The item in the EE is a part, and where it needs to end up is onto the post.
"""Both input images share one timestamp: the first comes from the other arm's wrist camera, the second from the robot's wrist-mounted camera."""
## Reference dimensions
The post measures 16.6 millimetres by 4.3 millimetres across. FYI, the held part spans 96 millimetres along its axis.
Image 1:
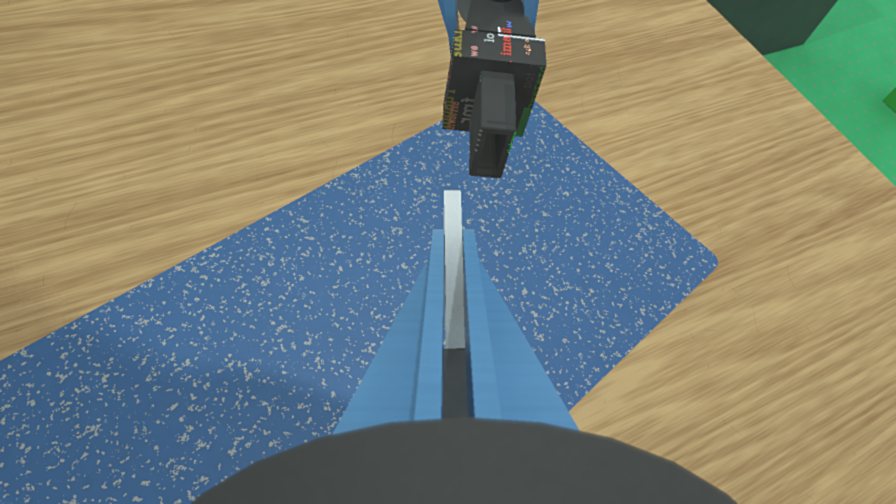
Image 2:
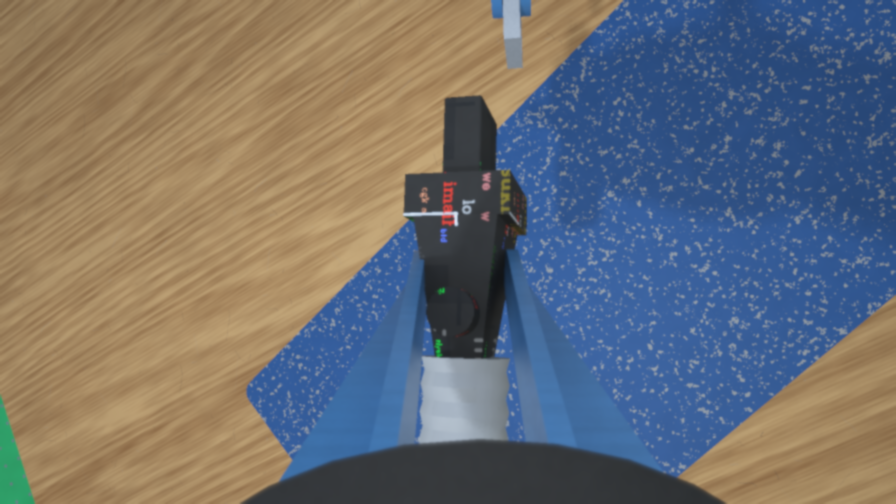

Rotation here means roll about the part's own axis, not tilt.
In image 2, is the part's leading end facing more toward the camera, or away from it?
Away

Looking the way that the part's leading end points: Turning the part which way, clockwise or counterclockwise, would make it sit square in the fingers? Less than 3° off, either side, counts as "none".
Clockwise

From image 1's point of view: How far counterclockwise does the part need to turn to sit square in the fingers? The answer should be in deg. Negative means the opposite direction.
+13

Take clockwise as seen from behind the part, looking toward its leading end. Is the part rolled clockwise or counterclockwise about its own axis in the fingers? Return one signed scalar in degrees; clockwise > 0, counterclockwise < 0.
-13

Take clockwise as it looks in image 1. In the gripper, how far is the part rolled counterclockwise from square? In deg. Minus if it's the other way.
-13

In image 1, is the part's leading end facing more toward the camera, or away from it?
Toward
